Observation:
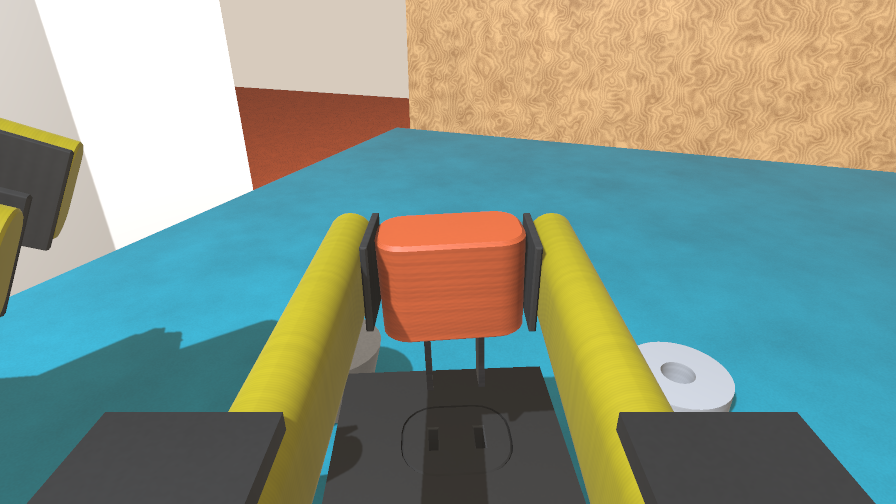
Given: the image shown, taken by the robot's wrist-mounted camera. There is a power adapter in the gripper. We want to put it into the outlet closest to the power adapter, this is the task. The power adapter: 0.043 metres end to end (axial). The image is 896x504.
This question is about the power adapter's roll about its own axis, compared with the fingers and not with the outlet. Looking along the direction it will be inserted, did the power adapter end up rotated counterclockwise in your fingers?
Yes
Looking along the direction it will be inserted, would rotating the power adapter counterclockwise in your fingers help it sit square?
No
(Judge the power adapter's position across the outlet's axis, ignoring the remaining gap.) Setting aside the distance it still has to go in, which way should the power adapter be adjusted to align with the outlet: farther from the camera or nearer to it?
Farther
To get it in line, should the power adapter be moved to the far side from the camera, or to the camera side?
To the far side from the camera, 2.3 mm.
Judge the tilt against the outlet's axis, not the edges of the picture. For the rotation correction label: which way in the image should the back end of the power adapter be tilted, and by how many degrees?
Right, 2°
